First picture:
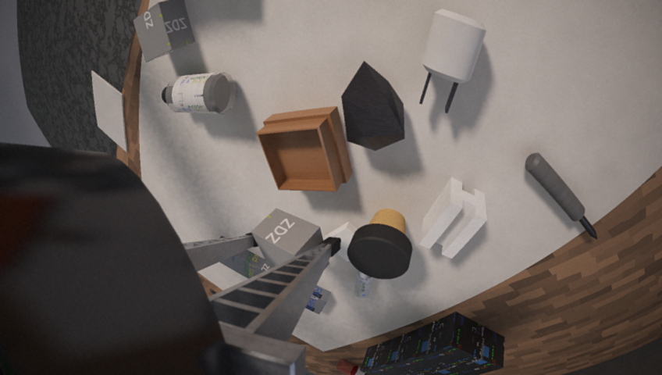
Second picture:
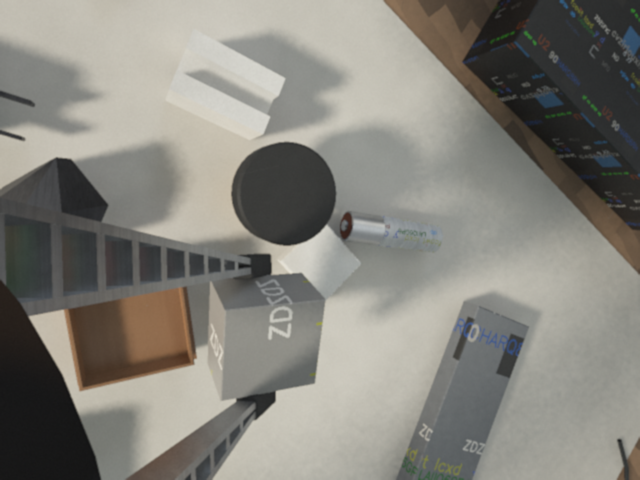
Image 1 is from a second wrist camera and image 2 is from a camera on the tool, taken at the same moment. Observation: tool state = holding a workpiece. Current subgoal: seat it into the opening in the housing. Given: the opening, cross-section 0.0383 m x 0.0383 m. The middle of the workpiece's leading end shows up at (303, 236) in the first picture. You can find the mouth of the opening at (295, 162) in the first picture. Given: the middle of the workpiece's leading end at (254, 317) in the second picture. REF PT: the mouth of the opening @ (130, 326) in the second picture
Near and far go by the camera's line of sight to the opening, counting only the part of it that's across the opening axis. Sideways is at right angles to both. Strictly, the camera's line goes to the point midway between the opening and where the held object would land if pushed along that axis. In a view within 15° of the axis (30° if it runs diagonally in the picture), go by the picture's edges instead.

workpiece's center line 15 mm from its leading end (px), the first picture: (287, 252)
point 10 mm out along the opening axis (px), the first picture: (287, 171)
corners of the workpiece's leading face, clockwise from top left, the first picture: (276, 207), (320, 226), (329, 263), (289, 243)
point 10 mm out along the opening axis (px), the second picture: (130, 334)
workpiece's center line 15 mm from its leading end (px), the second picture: (267, 338)
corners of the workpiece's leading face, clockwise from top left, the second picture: (210, 279), (301, 272), (293, 349), (207, 362)
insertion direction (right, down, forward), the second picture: [-0.36, -0.11, 0.93]
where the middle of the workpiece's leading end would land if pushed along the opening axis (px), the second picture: (245, 306)
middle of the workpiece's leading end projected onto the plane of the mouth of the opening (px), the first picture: (313, 219)
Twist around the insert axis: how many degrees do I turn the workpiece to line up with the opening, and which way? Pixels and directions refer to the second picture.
7°, counterclockwise
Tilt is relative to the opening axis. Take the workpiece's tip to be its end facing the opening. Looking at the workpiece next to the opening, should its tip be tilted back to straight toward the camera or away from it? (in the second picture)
Its tip should be tilted back away from the camera.
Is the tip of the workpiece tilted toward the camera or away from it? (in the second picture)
toward
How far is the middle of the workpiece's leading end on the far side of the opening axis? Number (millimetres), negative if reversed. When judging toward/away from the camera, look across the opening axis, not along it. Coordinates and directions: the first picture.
31.9
